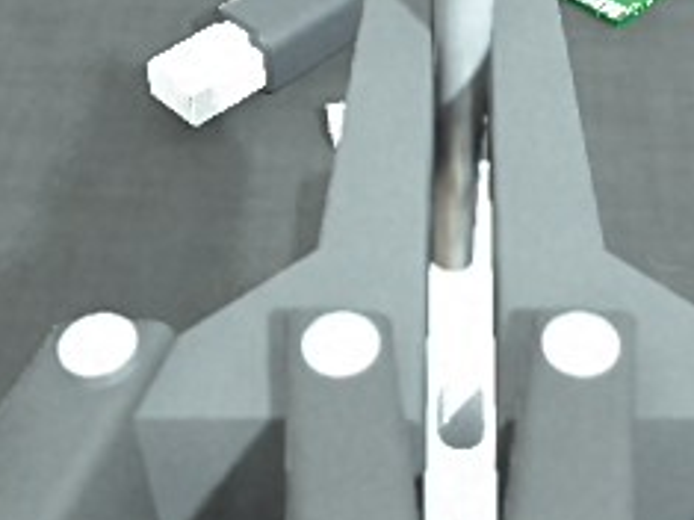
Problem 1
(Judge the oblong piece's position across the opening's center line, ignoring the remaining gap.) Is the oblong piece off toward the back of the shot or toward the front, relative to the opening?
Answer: Toward the front

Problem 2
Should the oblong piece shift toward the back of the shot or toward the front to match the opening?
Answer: Toward the back

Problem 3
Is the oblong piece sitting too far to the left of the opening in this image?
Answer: Yes
